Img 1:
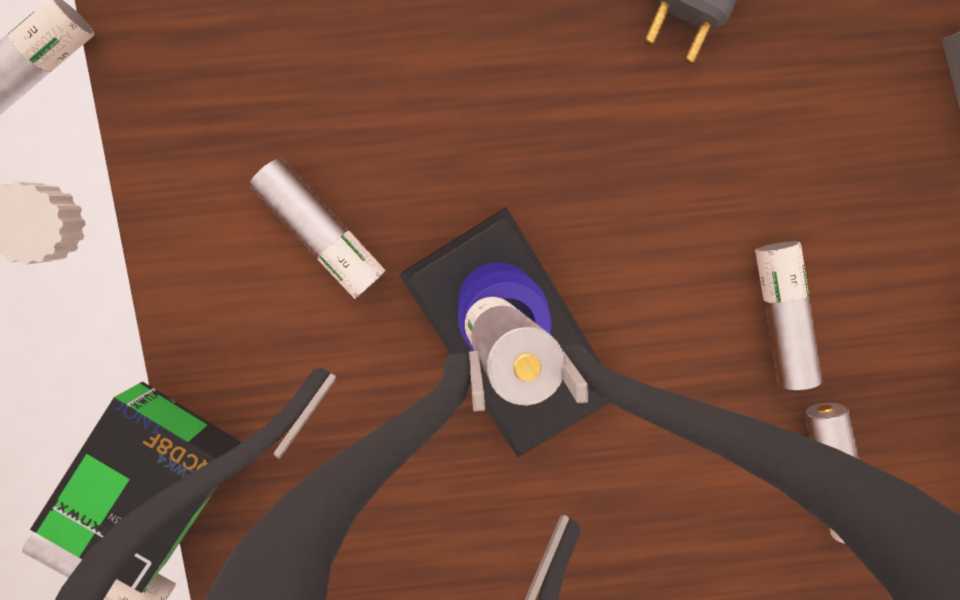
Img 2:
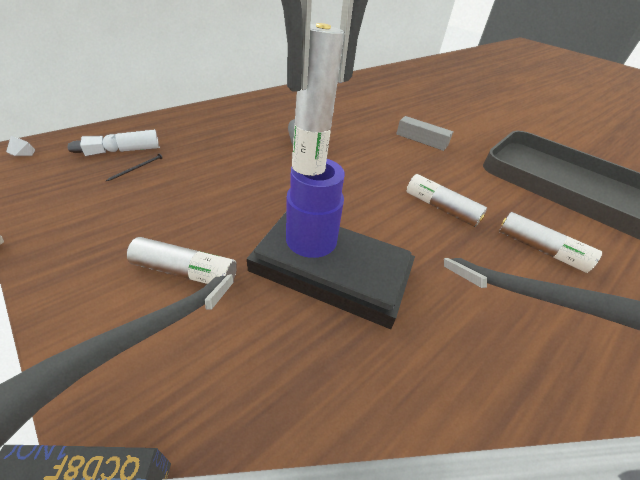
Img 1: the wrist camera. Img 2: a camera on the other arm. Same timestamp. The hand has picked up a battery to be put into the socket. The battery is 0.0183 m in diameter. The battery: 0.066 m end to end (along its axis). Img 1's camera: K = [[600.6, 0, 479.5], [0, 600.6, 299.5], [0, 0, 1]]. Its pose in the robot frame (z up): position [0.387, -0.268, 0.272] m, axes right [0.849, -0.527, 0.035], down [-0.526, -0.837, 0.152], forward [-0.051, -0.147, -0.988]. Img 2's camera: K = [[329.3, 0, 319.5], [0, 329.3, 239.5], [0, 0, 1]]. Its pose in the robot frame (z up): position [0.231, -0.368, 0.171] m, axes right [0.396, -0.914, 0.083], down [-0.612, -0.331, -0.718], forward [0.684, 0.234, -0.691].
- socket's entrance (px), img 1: [507, 326]
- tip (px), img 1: [491, 323]
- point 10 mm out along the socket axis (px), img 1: [510, 332]
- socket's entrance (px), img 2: [317, 170]
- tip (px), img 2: [308, 167]
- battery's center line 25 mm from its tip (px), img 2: [313, 122]
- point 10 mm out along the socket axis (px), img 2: [319, 154]
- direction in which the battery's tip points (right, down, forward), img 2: [-0.12, 0.76, 0.63]
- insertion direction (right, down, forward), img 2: [-0.08, 0.72, 0.69]
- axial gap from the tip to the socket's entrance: 2.8 mm
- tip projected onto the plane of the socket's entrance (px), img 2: [308, 172]
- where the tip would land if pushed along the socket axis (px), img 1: [491, 322]

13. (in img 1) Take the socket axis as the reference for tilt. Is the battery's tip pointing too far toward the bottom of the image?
Yes

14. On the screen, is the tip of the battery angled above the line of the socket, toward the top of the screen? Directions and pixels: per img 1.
No

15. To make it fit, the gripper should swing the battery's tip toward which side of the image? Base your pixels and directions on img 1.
Right

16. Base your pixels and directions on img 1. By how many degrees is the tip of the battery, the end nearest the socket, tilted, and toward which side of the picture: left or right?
4.0° to the left

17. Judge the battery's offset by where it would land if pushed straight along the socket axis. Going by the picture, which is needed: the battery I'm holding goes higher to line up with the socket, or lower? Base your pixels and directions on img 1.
lower

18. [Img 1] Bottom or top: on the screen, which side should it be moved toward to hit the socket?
bottom
